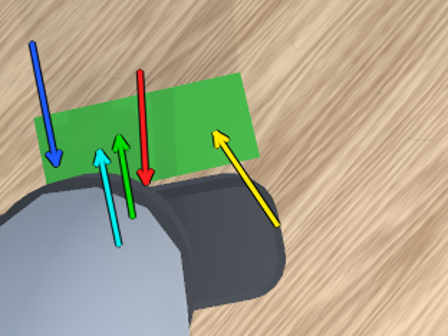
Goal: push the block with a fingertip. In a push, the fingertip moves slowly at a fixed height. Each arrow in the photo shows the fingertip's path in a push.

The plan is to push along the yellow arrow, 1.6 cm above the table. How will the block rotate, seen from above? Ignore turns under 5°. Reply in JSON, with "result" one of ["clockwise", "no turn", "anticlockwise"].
{"result": "anticlockwise"}
